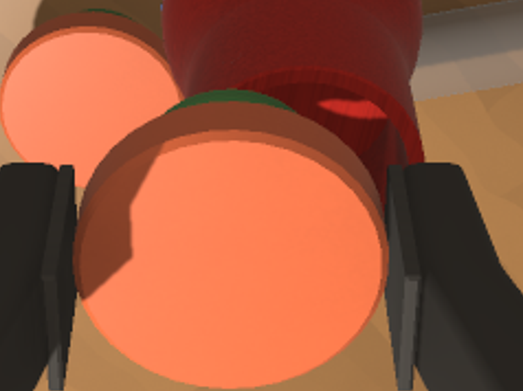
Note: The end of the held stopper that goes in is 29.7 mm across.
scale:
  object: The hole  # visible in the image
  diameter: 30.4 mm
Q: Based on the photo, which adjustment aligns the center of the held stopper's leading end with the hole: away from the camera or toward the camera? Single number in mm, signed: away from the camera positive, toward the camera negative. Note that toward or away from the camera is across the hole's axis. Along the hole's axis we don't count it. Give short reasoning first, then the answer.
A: Leading end at (230, 171), hole at (303, 174)
Gap along the axis ≈ 0.2 mm
Pushed straight in, it lands at (230, 170)
Its miss has a component of 6.9 px toward the camera
Scale that way ≈ 5.88 px/mm
Offset = 6.9 / 5.88 = 1.2 mm
=> 1.2
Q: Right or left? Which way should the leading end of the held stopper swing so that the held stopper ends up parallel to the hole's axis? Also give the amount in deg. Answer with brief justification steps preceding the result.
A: Leading end at (230, 171)
20 mm back along its center line: (230, 250)
If it were straight, that would be at (230, 250)
The difference has a component of 0.2 px right
At about 7.5 px/mm, that's 0.2 / 7.5 = 0.0 mm
Its tail end leans asin(0.0 / 20) = 0° that way
=> 0°
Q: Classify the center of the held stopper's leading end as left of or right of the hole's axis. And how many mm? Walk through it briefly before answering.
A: Leading end at (230, 171), hole at (303, 174)
Gap along the axis ≈ 0.2 mm
Pushed straight in, it lands at (230, 170)
Its miss has a component of 72.6 px left
Scale that way ≈ 6.93 px/mm
Offset = 72.6 / 6.93 = 10.5 mm
=> left, 10.5 mm
